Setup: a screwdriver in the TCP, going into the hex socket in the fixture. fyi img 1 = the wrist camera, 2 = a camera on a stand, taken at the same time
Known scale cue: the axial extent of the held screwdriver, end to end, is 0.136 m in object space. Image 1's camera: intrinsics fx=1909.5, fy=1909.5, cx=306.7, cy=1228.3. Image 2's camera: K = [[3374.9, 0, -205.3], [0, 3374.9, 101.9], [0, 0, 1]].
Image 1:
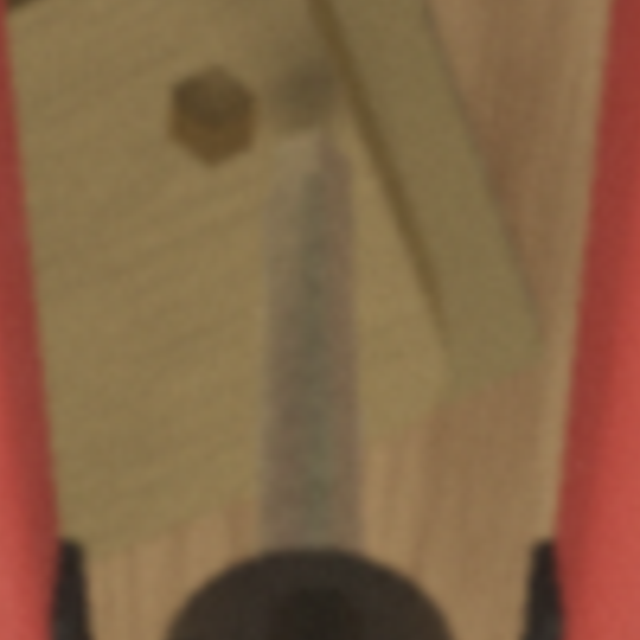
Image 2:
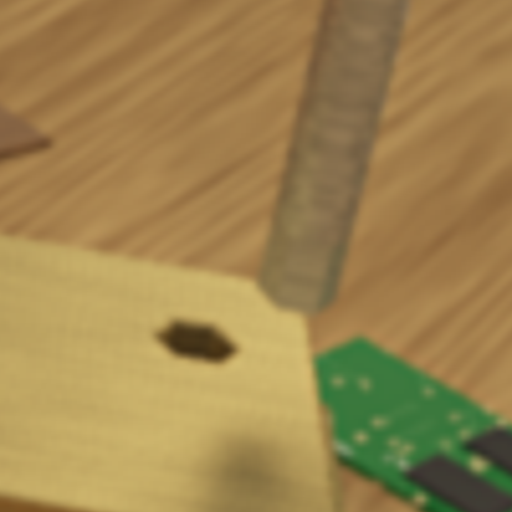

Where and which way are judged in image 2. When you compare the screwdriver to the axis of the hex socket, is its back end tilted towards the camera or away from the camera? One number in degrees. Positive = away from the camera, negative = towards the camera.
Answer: -3
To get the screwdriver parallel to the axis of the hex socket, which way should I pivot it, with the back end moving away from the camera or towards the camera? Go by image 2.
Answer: Away
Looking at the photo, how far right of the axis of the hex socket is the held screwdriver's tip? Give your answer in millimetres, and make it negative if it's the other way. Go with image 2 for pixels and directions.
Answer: 10
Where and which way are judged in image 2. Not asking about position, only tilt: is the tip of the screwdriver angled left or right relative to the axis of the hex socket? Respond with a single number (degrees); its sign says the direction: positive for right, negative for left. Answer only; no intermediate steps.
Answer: 1
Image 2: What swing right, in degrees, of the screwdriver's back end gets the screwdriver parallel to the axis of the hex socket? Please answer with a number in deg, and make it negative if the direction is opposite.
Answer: 1
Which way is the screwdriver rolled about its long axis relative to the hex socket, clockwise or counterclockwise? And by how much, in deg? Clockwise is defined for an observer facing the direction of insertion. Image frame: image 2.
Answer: 4° clockwise
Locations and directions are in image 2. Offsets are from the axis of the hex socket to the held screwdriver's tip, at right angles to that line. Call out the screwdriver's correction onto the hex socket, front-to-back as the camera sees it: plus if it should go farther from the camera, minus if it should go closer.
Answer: +4 mm
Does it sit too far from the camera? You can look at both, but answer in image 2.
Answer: No.
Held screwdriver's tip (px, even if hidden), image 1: [308, 172]
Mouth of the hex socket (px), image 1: [212, 120]
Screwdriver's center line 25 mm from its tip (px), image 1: [308, 293]
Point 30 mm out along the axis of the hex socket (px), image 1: [206, 242]
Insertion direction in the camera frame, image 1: [-0.01, -0.77, 0.64]
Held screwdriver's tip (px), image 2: [294, 298]
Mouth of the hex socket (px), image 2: [196, 340]
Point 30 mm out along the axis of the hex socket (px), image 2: [254, 114]
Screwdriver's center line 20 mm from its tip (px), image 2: [331, 147]
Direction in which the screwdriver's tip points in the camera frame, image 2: [-0.13, 0.87, 0.48]
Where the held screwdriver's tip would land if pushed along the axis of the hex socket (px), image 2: [273, 376]
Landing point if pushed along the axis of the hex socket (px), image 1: [307, 132]
